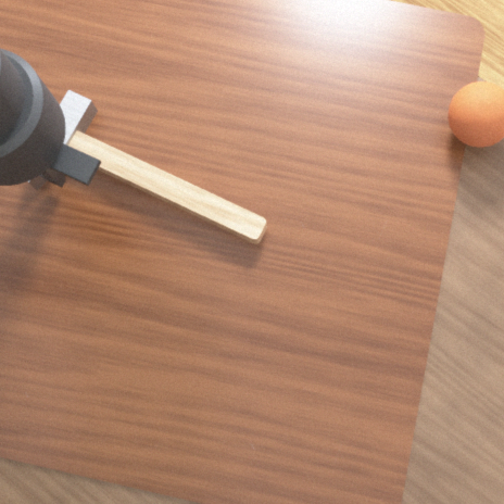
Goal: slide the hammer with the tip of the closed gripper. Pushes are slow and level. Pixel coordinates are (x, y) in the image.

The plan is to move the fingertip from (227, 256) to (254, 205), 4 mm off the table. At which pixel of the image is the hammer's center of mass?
(75, 140)

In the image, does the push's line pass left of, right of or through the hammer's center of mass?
Right of it

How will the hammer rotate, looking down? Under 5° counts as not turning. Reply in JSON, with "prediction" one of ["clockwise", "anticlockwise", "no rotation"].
{"prediction": "anticlockwise"}
